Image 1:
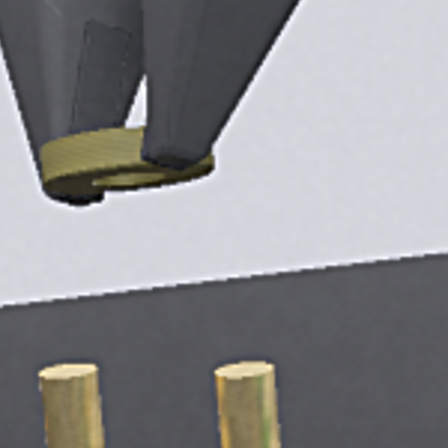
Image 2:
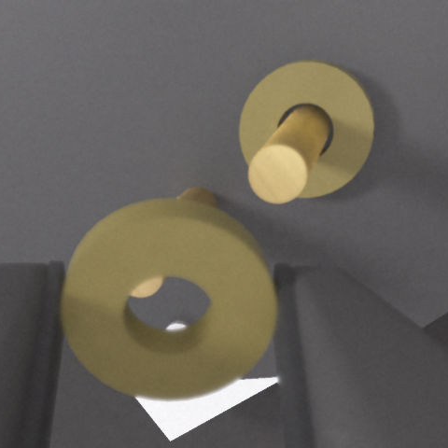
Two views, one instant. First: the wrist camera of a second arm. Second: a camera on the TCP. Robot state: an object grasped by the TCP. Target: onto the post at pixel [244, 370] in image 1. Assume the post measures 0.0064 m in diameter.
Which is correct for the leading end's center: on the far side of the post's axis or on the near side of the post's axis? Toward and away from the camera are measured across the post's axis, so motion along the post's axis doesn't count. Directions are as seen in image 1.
far side
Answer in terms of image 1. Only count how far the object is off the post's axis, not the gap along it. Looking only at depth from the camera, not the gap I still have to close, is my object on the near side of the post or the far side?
It's on the far side.
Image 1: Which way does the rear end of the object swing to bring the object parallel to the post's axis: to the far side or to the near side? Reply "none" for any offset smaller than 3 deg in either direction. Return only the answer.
near side
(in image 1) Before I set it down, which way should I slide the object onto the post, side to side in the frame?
Right
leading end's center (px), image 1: (129, 179)
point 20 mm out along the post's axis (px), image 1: (228, 188)
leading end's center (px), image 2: (169, 292)
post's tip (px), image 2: (137, 272)
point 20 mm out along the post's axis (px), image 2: (77, 339)
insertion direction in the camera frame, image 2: [0.27, -0.40, 0.87]
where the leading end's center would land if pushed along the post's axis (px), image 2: (217, 228)
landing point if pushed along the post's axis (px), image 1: (148, 368)
